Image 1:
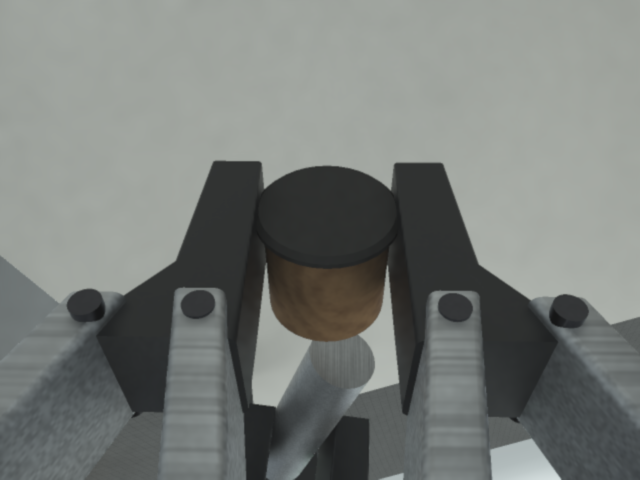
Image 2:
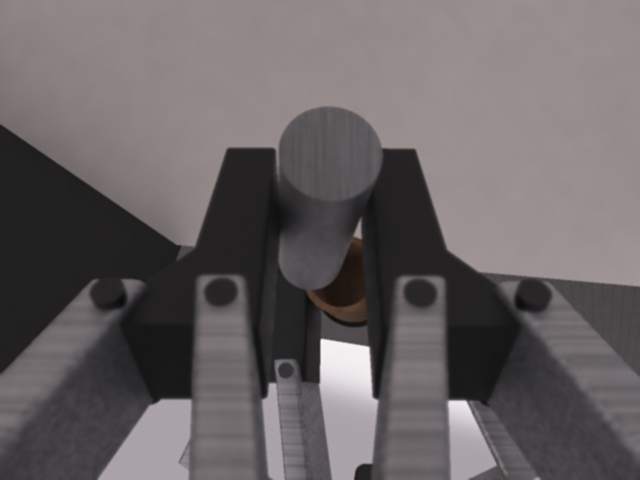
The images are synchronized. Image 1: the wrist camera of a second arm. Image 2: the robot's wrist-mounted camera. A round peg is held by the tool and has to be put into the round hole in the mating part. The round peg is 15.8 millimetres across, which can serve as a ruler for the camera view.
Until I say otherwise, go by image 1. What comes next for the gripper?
Swing the round peg's tail end 17.0 degrees right and 2.6 degrees closer to the camera, pivoting on its tip. Shift the round peg 3.9 mm left. Then guide it straight in.
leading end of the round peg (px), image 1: (342, 356)
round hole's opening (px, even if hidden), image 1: (326, 296)
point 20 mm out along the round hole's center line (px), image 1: (325, 353)
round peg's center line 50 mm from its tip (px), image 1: (287, 443)
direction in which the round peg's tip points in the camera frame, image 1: [0.29, -0.65, -0.70]
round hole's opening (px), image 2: (341, 273)
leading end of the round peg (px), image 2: (310, 259)
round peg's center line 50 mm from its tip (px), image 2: (325, 178)
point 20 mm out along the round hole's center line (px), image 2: (326, 258)
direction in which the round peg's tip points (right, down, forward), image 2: [-0.07, 0.30, 0.95]
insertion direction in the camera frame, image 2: [0.23, 0.25, 0.94]
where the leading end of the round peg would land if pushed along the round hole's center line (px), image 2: (328, 274)
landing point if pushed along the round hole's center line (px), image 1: (345, 297)
